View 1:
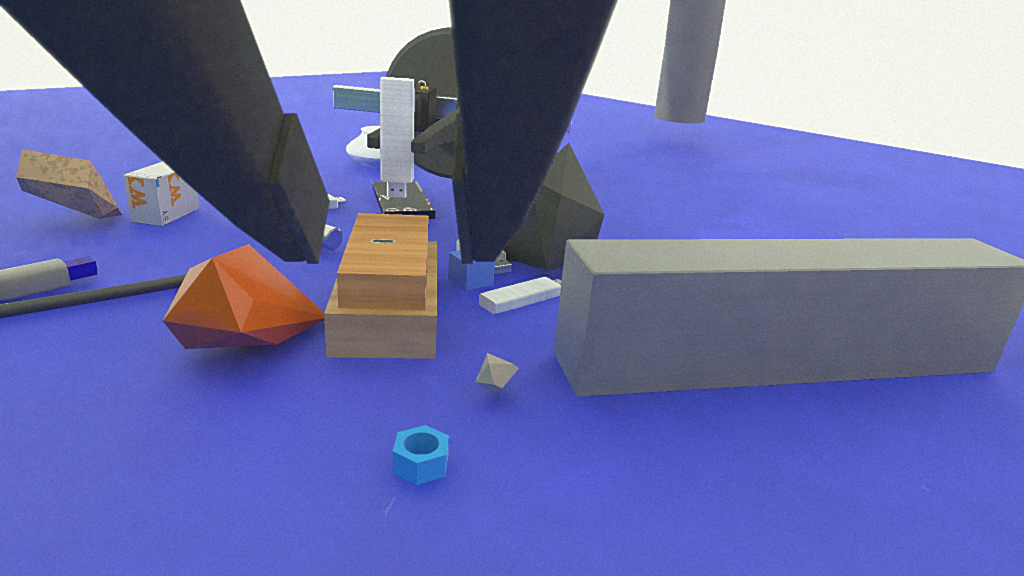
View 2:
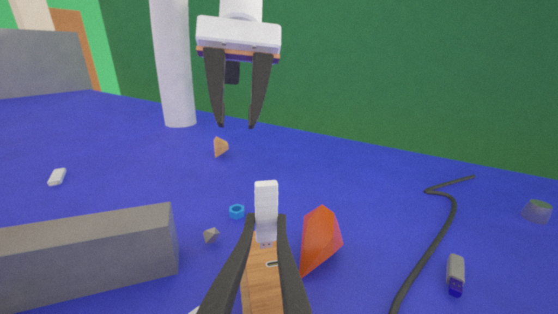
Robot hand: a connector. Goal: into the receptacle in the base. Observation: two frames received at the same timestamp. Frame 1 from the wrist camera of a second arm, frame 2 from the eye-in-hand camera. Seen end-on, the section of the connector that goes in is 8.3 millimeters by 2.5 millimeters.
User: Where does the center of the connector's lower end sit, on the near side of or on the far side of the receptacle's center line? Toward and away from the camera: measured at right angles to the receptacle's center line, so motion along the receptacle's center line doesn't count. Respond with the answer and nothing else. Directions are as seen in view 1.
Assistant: Far side
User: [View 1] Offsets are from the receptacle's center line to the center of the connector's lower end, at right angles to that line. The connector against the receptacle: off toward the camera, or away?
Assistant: away
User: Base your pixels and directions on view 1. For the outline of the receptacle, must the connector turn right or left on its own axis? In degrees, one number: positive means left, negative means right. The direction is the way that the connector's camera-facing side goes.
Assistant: -1.8
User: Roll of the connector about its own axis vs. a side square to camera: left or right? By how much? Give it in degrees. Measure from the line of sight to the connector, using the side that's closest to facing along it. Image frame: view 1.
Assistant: 4.9° left
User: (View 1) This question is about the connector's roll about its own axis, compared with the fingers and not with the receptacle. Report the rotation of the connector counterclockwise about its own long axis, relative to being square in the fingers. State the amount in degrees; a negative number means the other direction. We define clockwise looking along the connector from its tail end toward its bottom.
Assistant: 12.3
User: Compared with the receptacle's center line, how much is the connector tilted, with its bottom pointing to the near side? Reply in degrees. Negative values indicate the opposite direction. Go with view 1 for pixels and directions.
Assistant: -0.1
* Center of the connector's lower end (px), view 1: (396, 196)
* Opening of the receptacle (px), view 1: (383, 241)
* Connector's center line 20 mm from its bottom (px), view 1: (397, 150)
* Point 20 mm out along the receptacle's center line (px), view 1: (383, 196)
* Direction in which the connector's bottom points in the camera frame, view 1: [-0.07, 0.91, 0.41]
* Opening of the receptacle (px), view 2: (273, 263)
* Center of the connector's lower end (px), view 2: (266, 247)
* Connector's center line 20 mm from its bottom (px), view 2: (266, 222)
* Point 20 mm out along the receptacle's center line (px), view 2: (273, 241)
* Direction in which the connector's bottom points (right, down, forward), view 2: [-0.02, 0.91, 0.41]
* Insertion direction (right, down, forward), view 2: [-0.02, 0.91, 0.42]
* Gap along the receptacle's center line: 19.3 mm
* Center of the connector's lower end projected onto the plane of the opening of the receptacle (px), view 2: (266, 268)
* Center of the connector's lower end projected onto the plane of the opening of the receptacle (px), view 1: (396, 239)
